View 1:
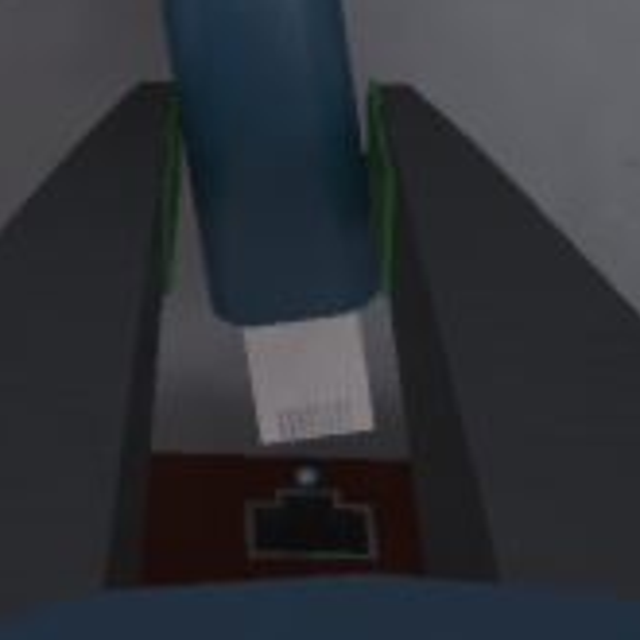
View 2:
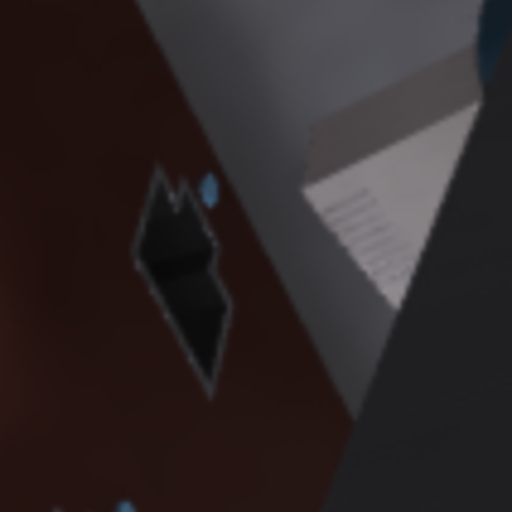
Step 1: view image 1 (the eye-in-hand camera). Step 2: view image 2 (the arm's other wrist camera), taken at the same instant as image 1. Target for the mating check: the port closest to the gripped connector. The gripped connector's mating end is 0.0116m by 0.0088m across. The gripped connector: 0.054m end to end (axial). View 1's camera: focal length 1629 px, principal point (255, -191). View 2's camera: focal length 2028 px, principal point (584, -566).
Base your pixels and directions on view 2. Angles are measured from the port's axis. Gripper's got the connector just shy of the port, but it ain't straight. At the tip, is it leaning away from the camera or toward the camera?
Away
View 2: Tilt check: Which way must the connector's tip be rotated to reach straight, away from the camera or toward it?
The tip must be rotated 6° toward the camera.
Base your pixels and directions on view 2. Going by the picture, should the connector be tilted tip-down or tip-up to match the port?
tip-up
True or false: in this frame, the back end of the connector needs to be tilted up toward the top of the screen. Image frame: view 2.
False
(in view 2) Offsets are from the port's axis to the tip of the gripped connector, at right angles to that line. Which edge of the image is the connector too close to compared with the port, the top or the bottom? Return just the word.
top
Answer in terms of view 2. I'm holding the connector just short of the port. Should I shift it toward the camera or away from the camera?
I should shift it toward the camera.
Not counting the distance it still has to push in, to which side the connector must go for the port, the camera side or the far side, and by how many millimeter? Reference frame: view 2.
To the camera side, 1 mm.
